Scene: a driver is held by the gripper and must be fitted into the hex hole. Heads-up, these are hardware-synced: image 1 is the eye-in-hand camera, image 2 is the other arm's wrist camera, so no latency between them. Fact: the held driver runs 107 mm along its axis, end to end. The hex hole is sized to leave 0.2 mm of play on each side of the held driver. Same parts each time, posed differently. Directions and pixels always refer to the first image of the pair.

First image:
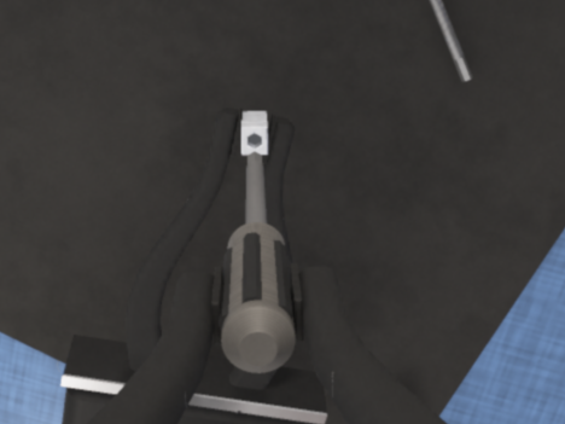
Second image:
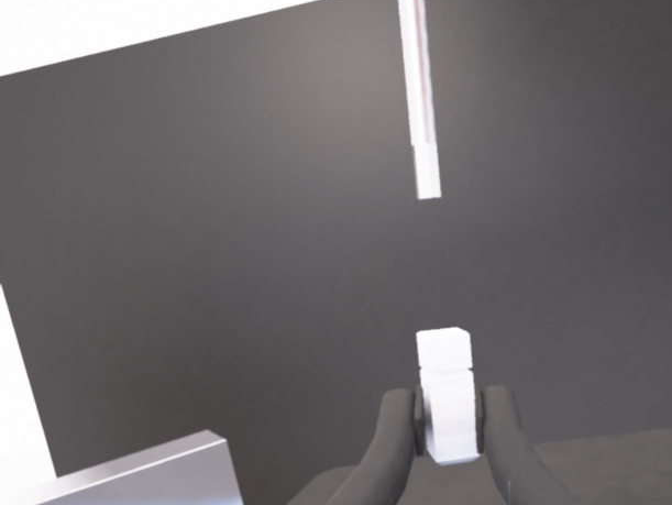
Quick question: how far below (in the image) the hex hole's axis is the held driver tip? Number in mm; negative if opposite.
-1.3
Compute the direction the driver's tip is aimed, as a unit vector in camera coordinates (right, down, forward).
[0.01, -0.30, 0.96]
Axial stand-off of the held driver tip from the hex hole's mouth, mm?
24.5 mm

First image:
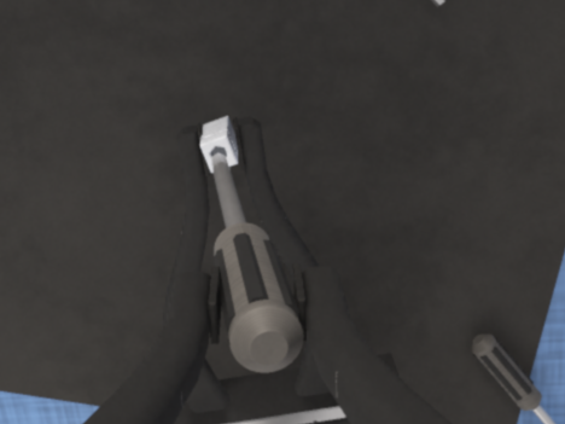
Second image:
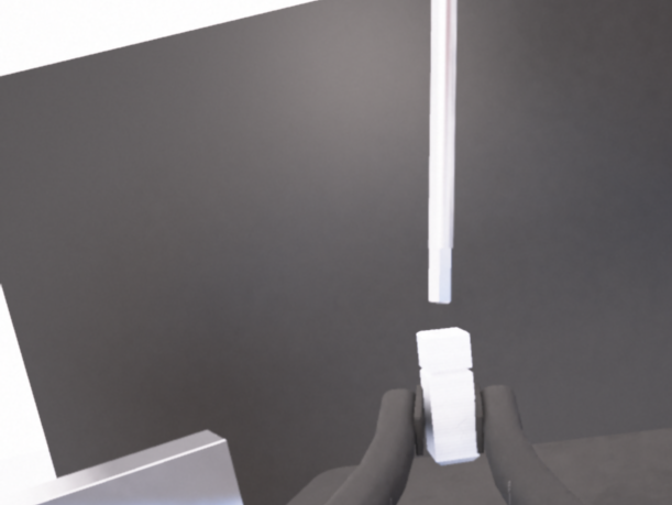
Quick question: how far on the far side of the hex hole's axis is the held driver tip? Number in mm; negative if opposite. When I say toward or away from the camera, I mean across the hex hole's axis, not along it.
-0.1
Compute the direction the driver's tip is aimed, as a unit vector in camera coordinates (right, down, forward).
[-0.10, -0.29, 0.95]
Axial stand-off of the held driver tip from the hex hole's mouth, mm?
5.6 mm

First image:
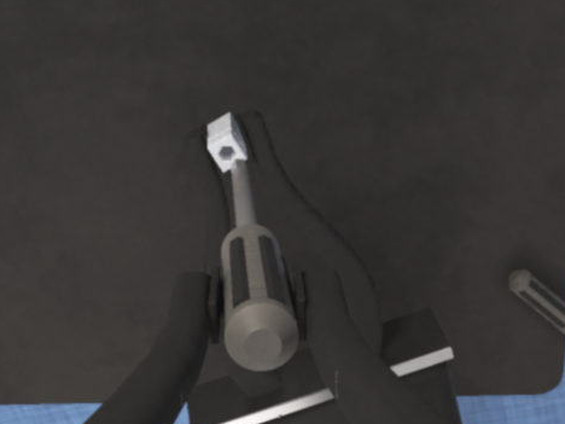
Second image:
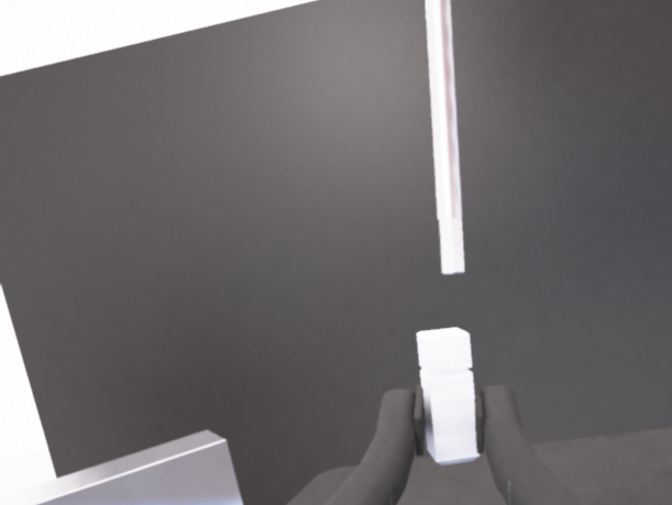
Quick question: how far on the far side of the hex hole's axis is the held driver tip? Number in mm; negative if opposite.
0.0
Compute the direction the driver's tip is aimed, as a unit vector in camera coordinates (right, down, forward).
[-0.04, -0.27, 0.96]
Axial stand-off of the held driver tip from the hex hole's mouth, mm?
10.6 mm

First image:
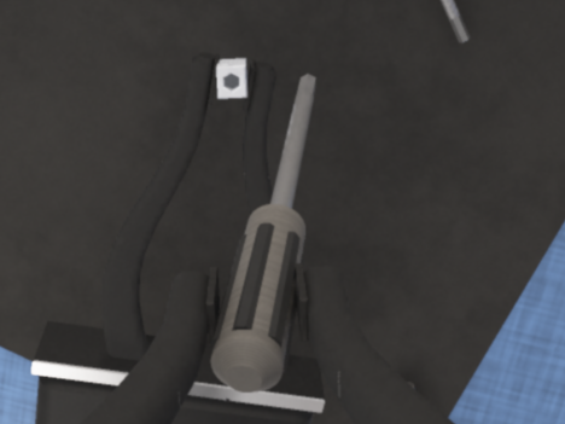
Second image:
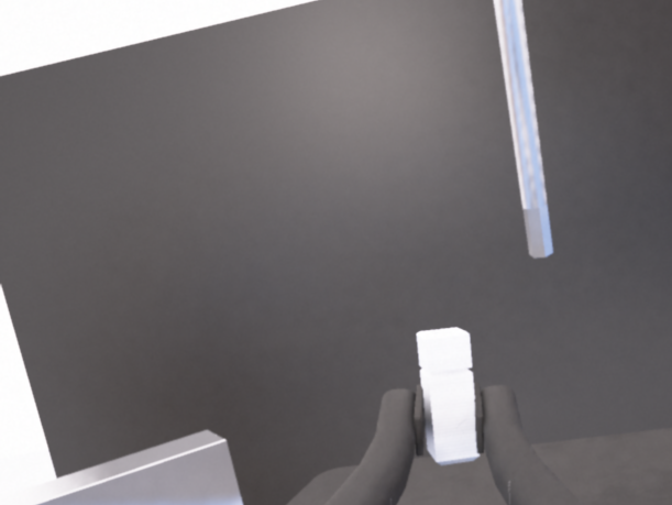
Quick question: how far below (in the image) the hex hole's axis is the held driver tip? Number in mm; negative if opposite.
-1.8
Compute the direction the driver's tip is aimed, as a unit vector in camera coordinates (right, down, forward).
[0.16, -0.53, 0.83]
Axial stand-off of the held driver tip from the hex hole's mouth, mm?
12.5 mm

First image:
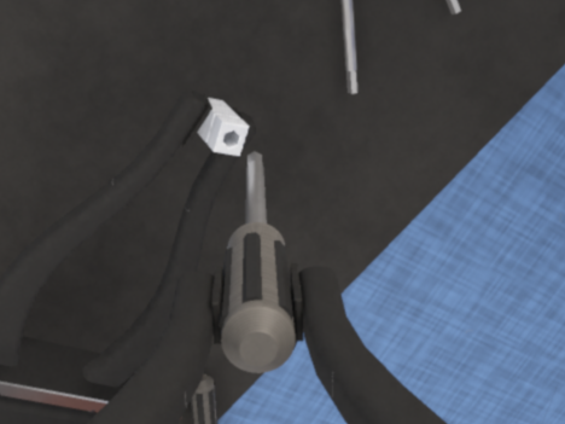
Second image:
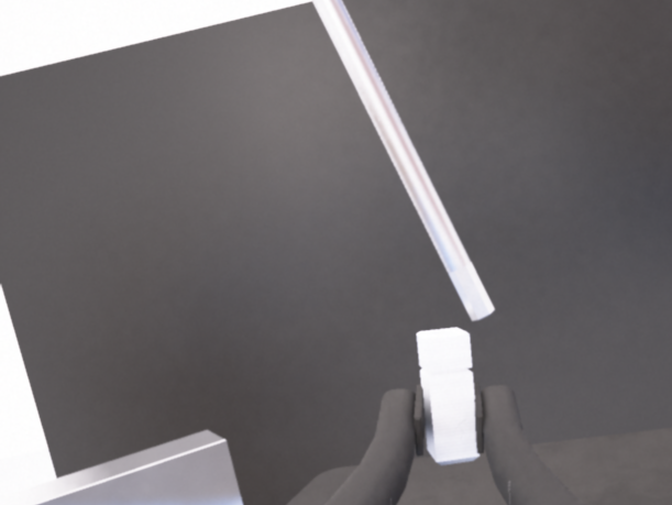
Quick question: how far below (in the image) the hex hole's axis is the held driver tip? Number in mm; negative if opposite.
5.6
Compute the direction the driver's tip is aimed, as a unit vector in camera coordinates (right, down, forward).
[0.01, -0.30, 0.96]
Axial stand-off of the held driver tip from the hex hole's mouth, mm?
2.5 mm
